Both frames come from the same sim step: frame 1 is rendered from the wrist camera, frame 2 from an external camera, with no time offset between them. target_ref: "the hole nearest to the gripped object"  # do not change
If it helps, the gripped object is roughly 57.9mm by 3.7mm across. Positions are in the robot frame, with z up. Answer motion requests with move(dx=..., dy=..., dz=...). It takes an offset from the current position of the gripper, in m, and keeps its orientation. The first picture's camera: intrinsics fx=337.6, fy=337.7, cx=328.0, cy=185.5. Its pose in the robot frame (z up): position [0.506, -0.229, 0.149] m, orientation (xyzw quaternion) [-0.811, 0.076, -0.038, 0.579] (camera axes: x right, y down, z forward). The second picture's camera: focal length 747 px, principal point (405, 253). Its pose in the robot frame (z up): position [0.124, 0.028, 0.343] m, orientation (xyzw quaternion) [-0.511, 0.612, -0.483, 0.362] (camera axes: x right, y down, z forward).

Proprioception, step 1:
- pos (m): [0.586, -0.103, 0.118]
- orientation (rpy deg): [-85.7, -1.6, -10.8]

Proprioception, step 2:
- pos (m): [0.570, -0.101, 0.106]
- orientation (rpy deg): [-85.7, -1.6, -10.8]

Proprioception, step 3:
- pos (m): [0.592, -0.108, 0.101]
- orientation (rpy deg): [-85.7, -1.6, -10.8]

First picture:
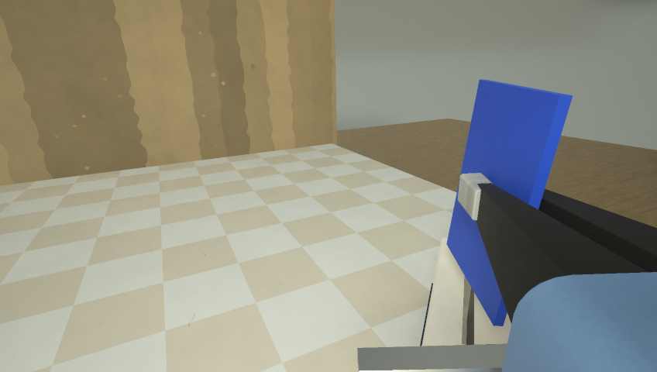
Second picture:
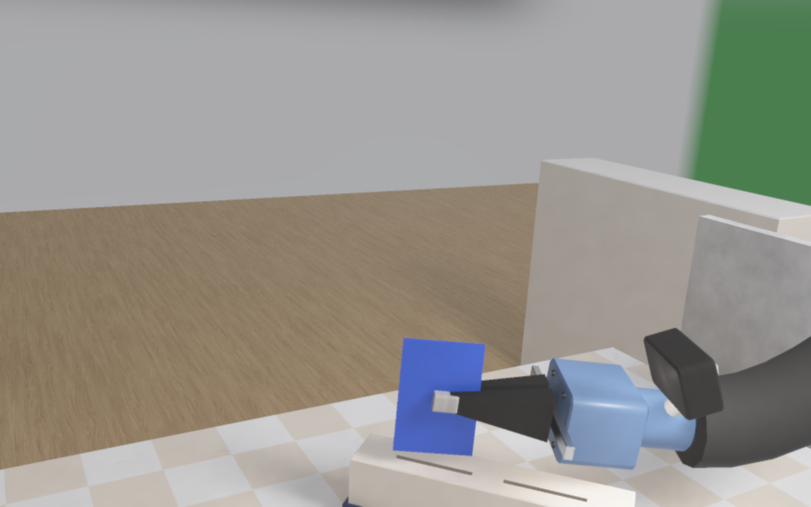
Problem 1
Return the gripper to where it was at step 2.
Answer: move(dx=-0.022, dy=0.007, dz=0.005)

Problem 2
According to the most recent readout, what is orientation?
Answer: [-85.7, -1.6, -10.8]

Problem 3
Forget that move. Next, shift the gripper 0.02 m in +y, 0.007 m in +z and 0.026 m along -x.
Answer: move(dx=-0.026, dy=0.020, dz=0.007)
